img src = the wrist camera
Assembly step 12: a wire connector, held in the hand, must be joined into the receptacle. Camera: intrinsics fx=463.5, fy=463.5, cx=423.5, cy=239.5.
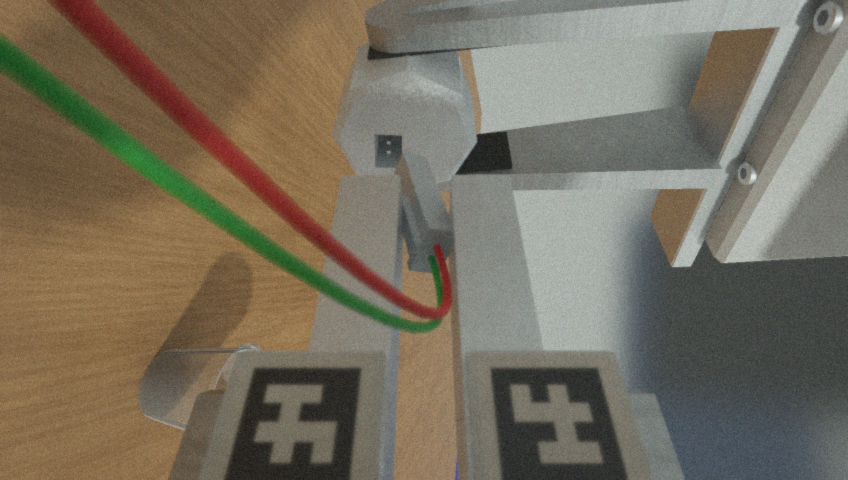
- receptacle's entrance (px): (388, 151)
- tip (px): (407, 170)
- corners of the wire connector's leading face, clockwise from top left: (402, 150), (425, 156), (412, 188), (389, 184)
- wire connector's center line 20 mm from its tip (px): (428, 236)
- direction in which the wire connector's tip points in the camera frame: [-0.21, -0.67, 0.71]
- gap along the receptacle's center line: 7.1 mm
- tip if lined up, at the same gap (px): (386, 173)
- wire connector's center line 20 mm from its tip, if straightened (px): (404, 245)
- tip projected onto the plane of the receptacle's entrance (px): (408, 148)
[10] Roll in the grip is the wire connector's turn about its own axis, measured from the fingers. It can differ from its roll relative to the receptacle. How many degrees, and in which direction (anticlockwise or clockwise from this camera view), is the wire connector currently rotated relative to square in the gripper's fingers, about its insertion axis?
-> 21.5°, clockwise
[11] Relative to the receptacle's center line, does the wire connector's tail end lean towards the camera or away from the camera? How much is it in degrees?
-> towards, 6.5°
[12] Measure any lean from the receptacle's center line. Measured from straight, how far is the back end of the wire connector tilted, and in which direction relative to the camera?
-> 6.5°, toward the camera
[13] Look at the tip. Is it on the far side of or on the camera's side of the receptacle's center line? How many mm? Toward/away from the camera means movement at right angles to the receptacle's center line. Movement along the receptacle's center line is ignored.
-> camera's side, 1.3 mm
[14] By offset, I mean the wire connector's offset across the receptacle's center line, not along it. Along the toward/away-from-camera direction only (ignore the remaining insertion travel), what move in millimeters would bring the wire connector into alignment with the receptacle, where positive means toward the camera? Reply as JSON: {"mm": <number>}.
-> {"mm": -1.3}
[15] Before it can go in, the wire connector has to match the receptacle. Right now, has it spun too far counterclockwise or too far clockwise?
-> clockwise
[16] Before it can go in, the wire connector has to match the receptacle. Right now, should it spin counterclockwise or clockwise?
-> counterclockwise
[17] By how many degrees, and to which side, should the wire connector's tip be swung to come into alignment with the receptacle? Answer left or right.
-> 11.7 degrees, right
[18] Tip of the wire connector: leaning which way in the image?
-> Left
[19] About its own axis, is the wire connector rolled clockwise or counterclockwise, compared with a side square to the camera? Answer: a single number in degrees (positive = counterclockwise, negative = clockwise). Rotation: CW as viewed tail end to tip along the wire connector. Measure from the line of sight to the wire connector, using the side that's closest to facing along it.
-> -34.9
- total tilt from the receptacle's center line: 13.3°
